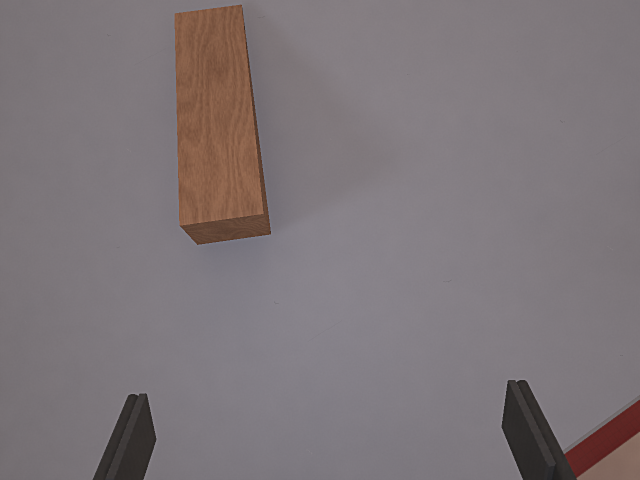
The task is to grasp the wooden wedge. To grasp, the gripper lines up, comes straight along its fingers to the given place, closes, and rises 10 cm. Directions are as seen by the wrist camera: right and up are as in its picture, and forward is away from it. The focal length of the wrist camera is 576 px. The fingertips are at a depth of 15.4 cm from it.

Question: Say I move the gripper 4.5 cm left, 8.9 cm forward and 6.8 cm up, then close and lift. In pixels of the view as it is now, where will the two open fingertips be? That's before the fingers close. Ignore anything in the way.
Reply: (106, 190) and (328, 182)

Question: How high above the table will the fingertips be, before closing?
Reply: 1.1 cm

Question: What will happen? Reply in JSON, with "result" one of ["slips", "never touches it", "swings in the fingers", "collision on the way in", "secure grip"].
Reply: {"result": "secure grip"}

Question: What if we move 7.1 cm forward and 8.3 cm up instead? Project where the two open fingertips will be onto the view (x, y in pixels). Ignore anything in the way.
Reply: (204, 148) and (446, 139)

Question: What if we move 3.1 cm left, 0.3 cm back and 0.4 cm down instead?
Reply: (32, 434) and (390, 421)

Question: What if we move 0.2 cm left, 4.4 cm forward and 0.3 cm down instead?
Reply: (183, 385) and (456, 375)

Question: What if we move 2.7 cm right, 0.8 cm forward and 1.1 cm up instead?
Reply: (255, 368) and (588, 356)

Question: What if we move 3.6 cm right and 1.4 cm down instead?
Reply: (286, 468) and (638, 455)

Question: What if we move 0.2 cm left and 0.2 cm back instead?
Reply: (144, 418) and (500, 405)

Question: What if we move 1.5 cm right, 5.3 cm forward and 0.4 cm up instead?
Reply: (236, 360) and (498, 350)
